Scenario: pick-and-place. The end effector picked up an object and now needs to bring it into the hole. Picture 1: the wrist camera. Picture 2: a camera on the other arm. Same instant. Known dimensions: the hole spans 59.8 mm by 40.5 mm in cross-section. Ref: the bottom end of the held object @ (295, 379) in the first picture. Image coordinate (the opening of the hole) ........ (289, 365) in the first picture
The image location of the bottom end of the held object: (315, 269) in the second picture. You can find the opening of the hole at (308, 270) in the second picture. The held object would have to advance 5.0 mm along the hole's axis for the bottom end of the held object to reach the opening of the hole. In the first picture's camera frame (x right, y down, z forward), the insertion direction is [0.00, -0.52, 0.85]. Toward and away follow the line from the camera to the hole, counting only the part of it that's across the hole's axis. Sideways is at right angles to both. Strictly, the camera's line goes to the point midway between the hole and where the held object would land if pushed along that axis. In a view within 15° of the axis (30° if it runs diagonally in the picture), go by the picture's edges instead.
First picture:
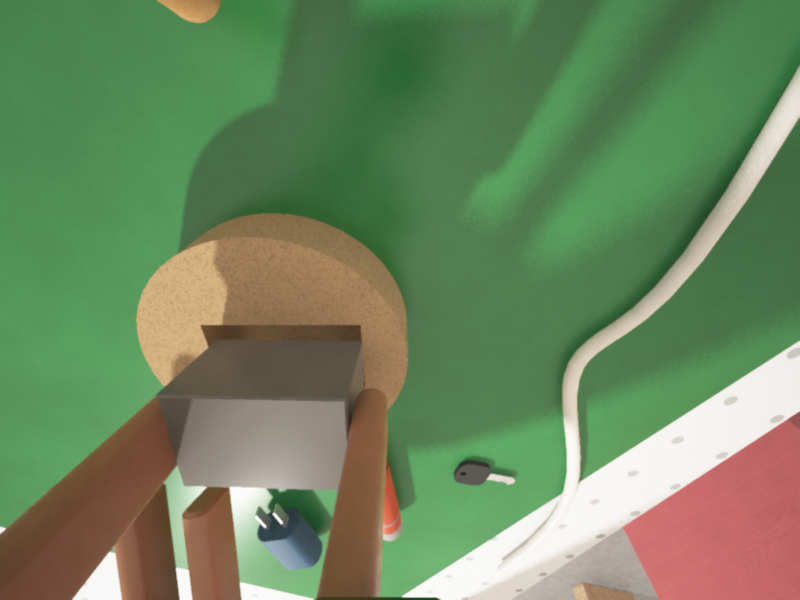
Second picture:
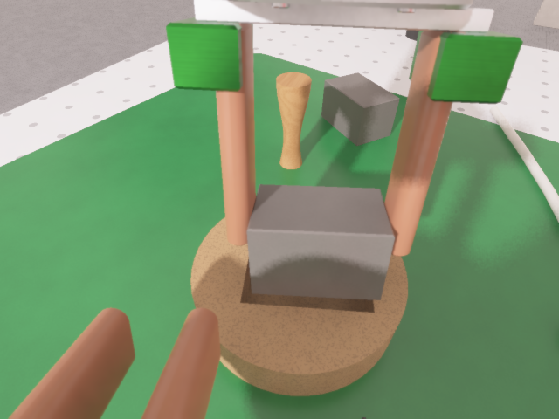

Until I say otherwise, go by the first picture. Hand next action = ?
Tilt the object's back end 6° right and 9° farther from the camera, pivoting on its leading end. Shift the object 4.0 mm left. Then push it straight in.
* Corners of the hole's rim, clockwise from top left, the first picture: (200, 324), (360, 325), (366, 401), (228, 401)
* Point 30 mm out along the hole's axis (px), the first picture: (264, 428)
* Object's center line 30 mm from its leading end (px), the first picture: (265, 434)
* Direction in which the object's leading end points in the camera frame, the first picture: [0.03, -0.36, 0.93]
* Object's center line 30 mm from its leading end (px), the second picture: (318, 216)
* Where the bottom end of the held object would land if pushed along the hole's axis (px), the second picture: (314, 275)
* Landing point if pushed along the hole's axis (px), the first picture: (298, 370)
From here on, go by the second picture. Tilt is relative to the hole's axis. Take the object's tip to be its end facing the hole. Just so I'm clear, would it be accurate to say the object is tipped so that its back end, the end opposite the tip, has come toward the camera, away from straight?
No
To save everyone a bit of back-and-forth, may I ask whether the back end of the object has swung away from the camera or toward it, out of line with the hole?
Away
